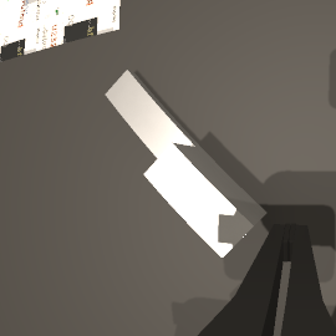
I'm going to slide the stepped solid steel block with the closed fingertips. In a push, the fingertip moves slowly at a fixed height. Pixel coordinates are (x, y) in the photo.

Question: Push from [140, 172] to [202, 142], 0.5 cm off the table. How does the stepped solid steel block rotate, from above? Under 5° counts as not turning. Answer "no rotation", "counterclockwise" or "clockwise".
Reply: clockwise
